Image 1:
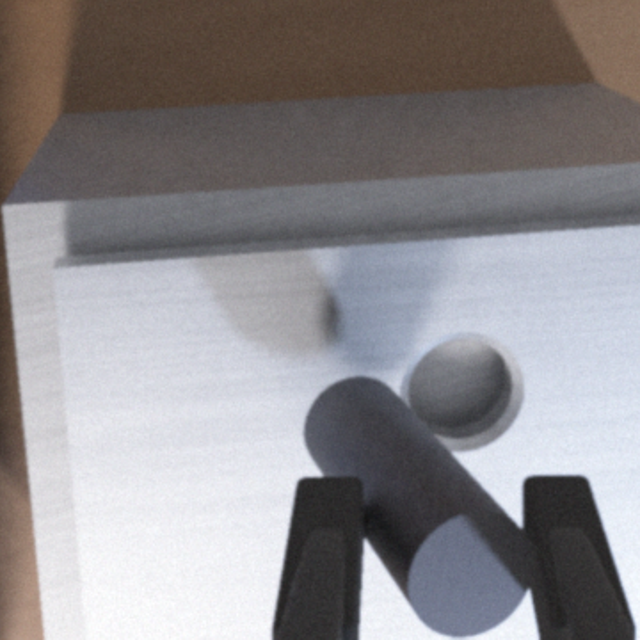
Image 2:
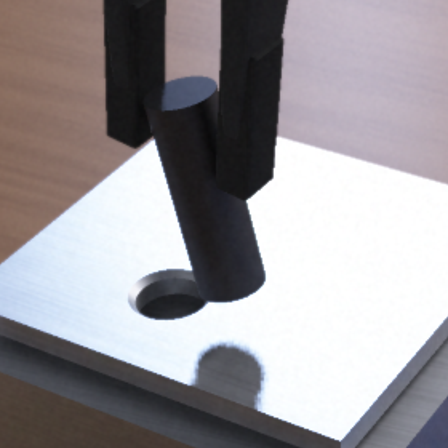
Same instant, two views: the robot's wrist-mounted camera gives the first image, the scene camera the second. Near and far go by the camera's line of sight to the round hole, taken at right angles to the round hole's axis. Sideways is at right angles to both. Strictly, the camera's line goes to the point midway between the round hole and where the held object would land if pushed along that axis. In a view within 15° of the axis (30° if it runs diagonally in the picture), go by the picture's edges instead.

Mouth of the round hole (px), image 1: [462, 392]
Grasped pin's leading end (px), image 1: [354, 426]
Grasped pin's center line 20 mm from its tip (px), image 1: [405, 491]
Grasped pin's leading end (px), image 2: [232, 283]
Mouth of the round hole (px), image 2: [170, 293]
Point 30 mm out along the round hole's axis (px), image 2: [152, 165]
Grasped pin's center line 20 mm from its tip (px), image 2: [207, 193]
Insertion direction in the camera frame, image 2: [0.04, 0.74, 0.67]
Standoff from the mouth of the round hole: 7.8 mm
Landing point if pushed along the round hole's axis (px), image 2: [235, 315]
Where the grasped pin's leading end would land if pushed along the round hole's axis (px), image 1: [347, 403]
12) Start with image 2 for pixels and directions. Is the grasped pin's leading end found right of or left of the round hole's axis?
Right
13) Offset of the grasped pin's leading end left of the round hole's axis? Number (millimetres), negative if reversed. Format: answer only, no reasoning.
-12.3
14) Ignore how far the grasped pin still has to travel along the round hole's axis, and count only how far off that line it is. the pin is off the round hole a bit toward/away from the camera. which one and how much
toward, 9.7 mm
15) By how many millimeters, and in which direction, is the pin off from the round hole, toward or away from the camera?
9.7 mm toward the camera
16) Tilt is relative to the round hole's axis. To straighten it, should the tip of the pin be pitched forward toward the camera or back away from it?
The tip should be pitched back away from the camera.
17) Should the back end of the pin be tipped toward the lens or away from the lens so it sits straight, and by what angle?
Toward the lens, 7°
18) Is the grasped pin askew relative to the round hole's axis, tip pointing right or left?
Right
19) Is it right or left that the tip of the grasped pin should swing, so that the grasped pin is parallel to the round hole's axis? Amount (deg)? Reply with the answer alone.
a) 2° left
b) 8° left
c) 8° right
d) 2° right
b
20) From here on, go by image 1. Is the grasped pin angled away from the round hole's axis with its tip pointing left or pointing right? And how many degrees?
10° left
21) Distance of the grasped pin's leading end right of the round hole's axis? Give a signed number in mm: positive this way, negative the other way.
-14.8
